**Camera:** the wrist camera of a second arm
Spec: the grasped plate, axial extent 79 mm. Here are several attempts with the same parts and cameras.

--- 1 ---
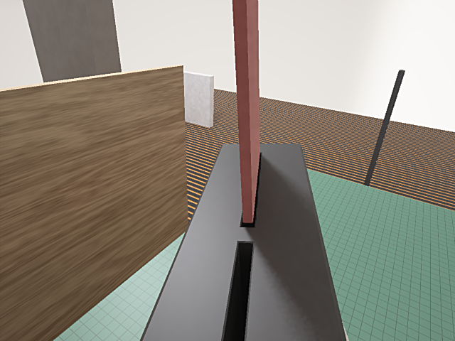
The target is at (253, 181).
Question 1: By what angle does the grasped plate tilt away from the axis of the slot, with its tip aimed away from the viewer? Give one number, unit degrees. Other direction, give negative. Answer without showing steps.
0
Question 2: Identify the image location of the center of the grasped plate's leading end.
(253, 179)
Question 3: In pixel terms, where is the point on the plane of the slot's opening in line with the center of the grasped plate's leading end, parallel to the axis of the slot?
(253, 181)
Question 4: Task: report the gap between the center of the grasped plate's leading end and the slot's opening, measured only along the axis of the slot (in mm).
0.8

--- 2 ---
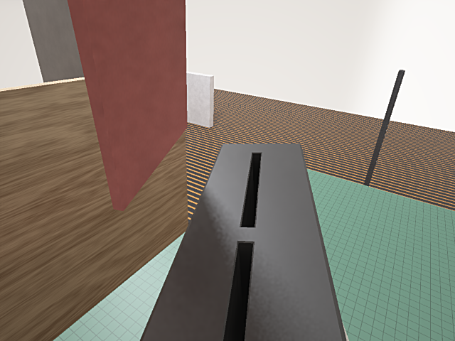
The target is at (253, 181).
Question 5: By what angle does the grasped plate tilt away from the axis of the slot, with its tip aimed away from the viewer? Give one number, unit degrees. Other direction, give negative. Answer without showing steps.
9
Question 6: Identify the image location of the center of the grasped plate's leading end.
(158, 159)
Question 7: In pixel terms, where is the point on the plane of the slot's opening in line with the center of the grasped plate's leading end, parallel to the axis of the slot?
(164, 192)
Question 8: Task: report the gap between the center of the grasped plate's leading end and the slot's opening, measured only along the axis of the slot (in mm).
11.9

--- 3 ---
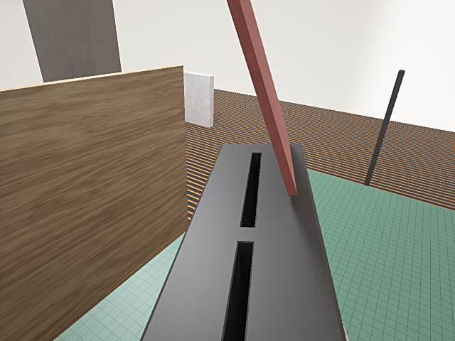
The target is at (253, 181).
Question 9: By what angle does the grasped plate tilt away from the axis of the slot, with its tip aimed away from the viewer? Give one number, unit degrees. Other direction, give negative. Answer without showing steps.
3
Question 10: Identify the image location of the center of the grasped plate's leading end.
(287, 158)
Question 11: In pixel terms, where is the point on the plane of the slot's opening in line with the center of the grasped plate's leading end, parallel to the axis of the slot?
(287, 165)
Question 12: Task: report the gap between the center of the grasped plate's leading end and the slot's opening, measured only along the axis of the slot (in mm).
3.1

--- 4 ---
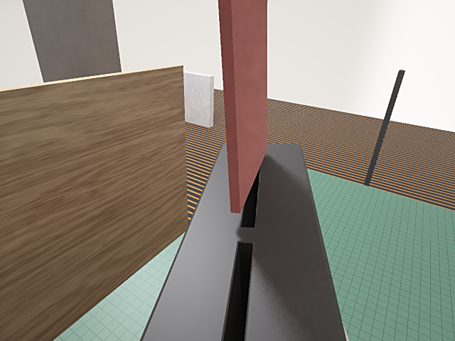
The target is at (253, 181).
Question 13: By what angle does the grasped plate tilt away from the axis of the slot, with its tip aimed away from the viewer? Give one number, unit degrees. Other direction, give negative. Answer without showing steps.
-3
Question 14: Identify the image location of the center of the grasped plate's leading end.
(252, 174)
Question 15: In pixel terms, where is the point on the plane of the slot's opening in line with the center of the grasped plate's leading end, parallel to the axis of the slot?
(252, 181)
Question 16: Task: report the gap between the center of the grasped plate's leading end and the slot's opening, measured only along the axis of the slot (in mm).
2.6

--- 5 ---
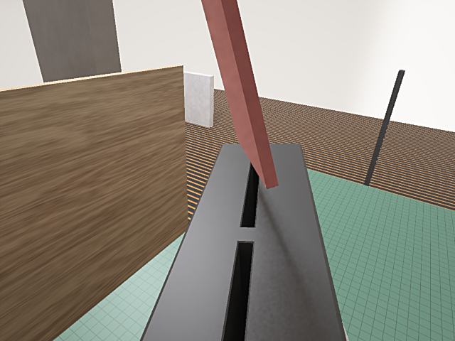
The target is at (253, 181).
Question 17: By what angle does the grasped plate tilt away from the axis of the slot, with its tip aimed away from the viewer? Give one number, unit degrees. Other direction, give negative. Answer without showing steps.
-7
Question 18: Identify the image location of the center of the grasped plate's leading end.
(252, 157)
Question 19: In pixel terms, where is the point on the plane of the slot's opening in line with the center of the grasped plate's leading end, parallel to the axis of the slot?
(253, 196)
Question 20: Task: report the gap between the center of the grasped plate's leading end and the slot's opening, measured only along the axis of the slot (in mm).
13.6

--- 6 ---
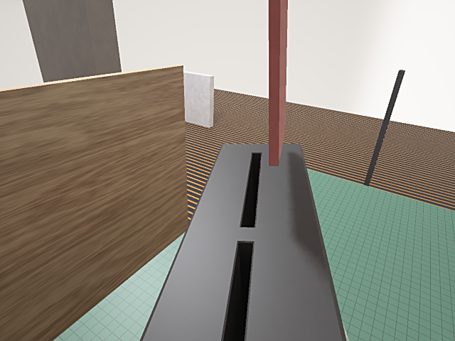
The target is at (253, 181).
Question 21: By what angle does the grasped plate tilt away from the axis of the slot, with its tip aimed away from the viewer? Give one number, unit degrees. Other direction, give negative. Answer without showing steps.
-7
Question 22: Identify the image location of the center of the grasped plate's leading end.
(279, 143)
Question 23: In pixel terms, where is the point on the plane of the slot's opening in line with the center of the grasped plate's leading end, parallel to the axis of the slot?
(278, 170)
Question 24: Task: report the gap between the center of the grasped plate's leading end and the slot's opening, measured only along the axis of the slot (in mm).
10.6

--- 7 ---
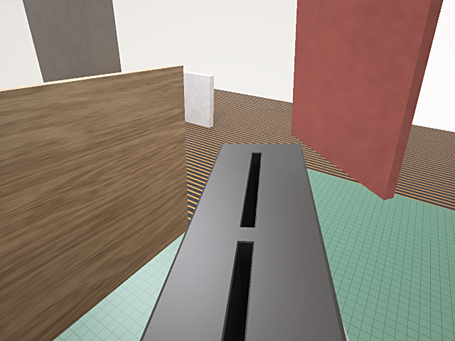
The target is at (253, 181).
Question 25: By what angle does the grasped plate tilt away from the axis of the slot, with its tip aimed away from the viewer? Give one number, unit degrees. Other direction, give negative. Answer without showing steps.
1
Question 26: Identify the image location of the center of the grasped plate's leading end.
(330, 159)
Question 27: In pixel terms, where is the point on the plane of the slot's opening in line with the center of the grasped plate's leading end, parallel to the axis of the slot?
(327, 184)
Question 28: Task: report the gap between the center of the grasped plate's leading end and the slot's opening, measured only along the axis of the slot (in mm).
9.0

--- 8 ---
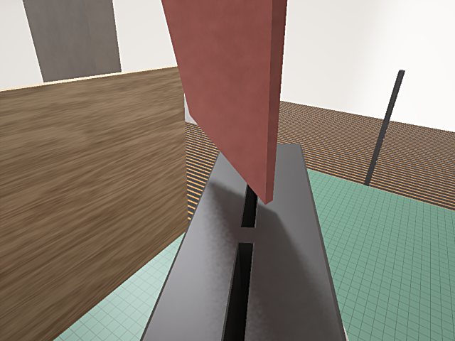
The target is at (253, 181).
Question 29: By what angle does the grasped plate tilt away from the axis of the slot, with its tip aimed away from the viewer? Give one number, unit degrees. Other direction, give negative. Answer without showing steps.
25
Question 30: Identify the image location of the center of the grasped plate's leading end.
(225, 152)
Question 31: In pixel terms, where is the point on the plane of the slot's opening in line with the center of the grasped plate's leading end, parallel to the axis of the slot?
(227, 179)
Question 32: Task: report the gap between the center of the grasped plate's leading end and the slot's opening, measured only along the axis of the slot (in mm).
10.5
